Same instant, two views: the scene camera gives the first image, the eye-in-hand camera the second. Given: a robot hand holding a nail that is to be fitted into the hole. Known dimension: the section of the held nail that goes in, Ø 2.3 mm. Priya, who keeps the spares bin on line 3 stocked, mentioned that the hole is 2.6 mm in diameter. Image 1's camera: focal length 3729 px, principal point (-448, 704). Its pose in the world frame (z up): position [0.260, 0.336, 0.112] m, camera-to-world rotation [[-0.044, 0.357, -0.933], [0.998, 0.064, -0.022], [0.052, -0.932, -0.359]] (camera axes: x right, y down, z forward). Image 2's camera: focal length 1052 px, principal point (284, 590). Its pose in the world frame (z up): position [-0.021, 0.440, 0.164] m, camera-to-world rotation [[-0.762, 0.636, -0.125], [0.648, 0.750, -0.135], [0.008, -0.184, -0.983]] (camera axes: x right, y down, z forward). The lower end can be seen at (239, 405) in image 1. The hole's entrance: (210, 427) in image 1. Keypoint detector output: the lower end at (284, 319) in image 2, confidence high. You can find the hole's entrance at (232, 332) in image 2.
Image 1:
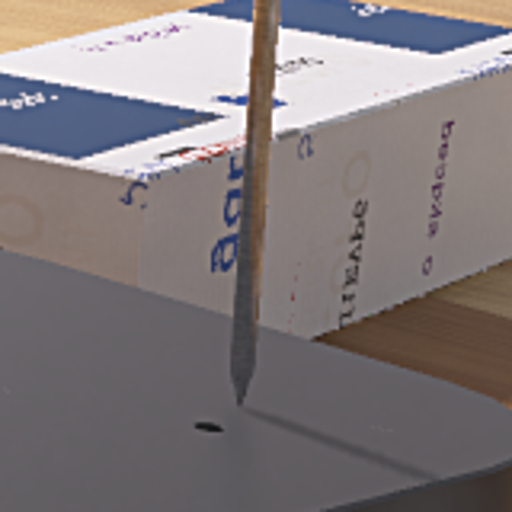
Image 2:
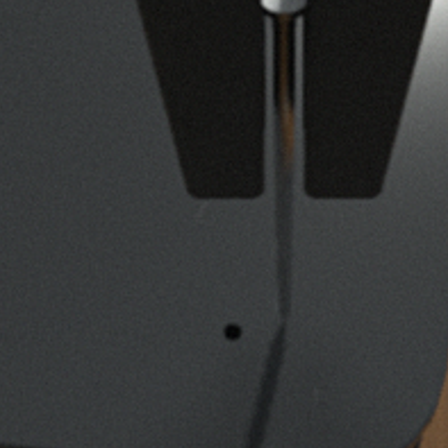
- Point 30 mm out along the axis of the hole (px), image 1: (250, 90)
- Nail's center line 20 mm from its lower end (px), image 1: (254, 185)
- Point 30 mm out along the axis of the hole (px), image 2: (222, 225)
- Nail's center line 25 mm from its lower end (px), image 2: (284, 222)
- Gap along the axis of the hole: 0 mm
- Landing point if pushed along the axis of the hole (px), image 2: (284, 320)
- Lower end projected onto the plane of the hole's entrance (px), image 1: (239, 407)
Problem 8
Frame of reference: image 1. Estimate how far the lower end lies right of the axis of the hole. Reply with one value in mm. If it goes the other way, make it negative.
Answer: 2
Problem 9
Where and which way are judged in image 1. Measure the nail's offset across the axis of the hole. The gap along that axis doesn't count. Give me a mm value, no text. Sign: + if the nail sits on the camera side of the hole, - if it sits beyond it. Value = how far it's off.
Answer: -7
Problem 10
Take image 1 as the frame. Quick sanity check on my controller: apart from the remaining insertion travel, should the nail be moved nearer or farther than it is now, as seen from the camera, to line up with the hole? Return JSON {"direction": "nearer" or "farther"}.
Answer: {"direction": "nearer"}
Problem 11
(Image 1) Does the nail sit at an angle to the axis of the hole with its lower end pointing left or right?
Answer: Right
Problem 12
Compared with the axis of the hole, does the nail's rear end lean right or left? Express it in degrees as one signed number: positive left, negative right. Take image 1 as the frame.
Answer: 3
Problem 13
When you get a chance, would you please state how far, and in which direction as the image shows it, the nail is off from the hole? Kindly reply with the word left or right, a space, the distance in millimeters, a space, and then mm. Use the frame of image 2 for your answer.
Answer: right 8 mm
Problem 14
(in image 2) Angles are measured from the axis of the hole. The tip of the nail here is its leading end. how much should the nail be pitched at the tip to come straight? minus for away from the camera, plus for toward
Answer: -3°
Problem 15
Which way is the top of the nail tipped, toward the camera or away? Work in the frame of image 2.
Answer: away
